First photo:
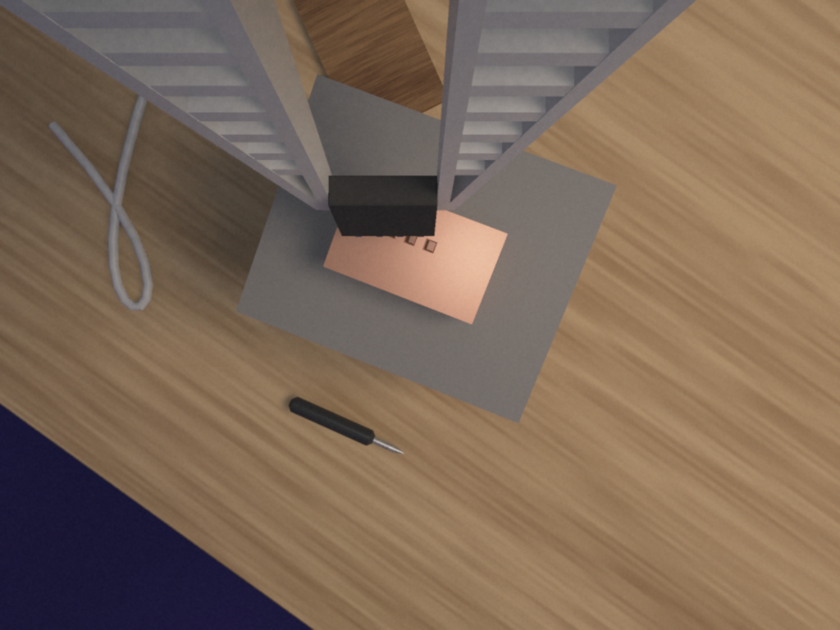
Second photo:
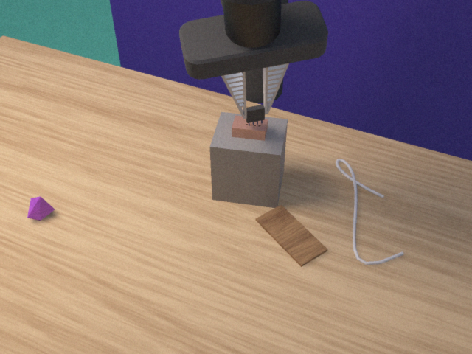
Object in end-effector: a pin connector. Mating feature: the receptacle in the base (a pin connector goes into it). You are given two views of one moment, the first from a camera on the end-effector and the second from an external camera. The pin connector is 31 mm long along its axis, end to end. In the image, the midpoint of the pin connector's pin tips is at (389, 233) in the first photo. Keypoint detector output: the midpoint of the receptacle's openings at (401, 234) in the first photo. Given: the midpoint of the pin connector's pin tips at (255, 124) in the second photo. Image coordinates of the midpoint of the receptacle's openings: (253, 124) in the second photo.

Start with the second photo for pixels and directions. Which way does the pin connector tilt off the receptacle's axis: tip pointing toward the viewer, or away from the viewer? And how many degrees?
away, 14.9 degrees
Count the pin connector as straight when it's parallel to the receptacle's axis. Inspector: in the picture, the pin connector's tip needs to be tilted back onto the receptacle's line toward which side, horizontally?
Left
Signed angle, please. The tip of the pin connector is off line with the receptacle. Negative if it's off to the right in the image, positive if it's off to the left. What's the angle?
-2.0°
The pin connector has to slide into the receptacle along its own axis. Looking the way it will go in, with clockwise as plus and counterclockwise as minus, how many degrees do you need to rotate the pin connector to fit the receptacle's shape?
+21.5°
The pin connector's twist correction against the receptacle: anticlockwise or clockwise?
The twist correction is clockwise.
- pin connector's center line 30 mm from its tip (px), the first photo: (383, 191)
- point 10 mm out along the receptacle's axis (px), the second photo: (253, 118)
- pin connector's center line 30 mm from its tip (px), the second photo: (254, 108)
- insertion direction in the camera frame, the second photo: [0.00, 0.72, 0.69]
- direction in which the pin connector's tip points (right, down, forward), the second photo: [0.05, 0.52, 0.85]
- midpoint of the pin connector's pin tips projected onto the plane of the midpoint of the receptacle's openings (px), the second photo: (255, 124)
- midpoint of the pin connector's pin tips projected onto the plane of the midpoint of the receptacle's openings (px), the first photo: (390, 234)
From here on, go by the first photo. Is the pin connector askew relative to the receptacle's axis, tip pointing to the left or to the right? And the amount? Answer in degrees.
left, 5.1 degrees
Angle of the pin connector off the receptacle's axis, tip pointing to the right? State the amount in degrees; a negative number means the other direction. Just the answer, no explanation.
-5.1
